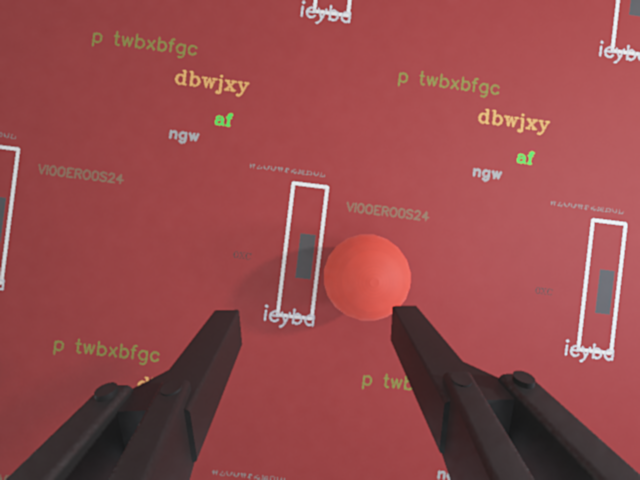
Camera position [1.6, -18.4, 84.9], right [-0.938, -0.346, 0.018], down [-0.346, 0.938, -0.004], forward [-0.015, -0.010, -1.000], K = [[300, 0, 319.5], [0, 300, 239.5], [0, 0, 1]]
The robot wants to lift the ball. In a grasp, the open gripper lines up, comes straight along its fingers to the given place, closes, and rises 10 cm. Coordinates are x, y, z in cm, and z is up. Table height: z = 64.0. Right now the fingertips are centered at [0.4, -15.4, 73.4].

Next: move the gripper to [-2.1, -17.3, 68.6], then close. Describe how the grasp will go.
It slips out of the fingers as they lift.
